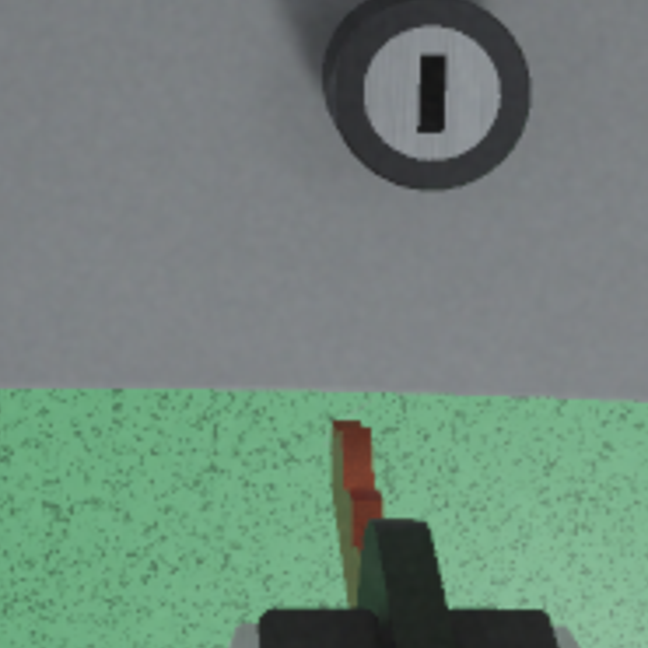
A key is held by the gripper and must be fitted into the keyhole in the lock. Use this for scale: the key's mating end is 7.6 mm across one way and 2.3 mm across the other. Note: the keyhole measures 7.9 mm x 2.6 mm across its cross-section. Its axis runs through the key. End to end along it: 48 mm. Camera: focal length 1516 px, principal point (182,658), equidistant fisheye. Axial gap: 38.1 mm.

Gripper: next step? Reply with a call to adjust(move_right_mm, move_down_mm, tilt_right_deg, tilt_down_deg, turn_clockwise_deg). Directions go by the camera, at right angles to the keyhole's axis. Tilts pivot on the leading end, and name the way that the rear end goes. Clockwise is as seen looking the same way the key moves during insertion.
adjust(10.8, -22.4, -1, -12, 0)
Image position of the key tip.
(345,432)
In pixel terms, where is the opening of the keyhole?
(432,93)
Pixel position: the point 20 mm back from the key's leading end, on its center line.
(371,586)
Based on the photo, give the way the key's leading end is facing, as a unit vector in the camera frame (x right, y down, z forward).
[0.00, -0.64, 0.77]
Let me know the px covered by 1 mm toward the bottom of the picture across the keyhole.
9.9
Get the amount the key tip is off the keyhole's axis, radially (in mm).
25 mm
